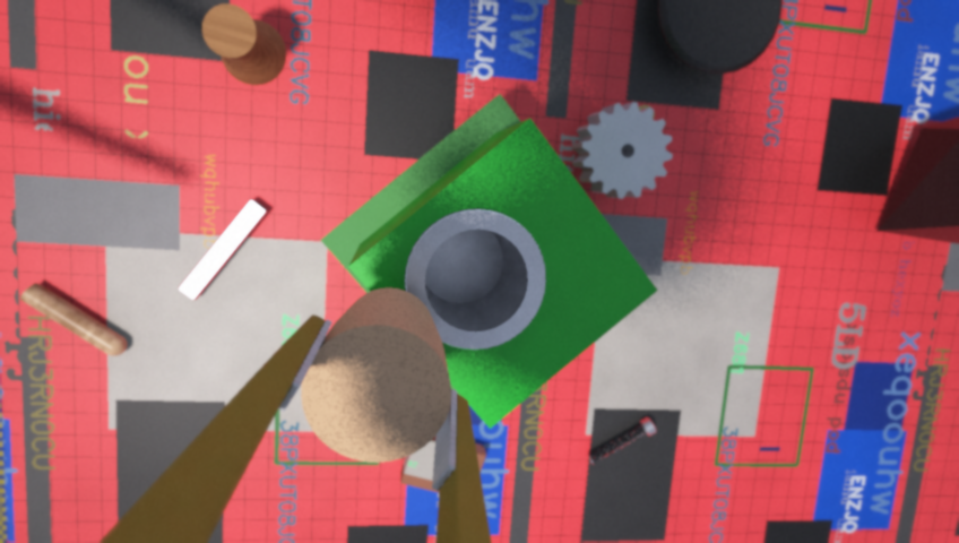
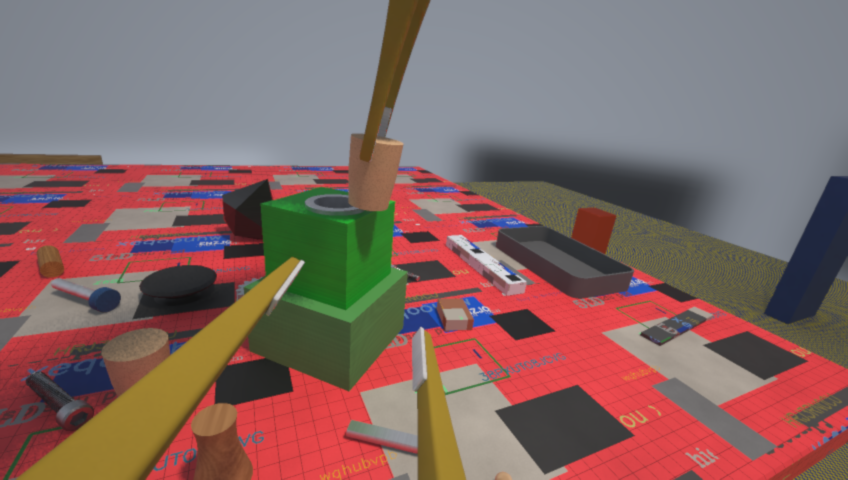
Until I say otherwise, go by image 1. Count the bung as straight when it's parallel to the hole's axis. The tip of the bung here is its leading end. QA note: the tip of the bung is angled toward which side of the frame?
Right
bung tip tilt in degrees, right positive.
3
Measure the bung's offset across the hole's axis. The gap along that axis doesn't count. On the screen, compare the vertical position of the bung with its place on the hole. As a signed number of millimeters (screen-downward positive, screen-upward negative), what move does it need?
-13.6 mm
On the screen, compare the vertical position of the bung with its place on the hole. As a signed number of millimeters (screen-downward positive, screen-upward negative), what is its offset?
+13.6 mm
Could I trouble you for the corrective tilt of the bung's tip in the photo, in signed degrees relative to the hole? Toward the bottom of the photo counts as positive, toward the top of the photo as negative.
+5°
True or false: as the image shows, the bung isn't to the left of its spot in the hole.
False
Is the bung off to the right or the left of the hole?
It's off to the left.
